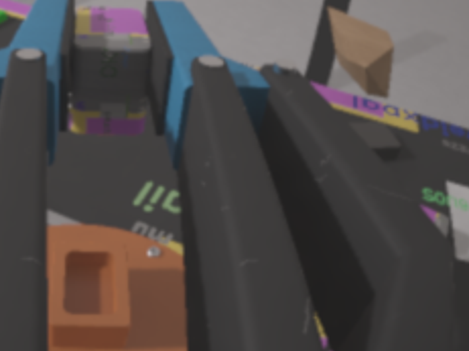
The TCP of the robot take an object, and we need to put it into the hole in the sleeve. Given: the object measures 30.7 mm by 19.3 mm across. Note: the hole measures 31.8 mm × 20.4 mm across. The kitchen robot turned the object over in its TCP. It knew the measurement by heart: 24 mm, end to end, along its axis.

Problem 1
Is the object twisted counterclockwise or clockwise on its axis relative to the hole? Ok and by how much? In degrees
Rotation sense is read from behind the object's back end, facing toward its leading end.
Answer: Clockwise, 1 deg
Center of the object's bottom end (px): (105, 105)
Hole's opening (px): (90, 281)
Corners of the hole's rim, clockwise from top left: (65, 250), (114, 251), (117, 314), (62, 313)
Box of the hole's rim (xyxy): [62, 250, 117, 314]
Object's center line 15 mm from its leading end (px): (109, 57)
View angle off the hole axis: 35 deg
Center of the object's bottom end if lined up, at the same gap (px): (108, 103)
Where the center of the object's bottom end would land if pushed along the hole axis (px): (88, 283)
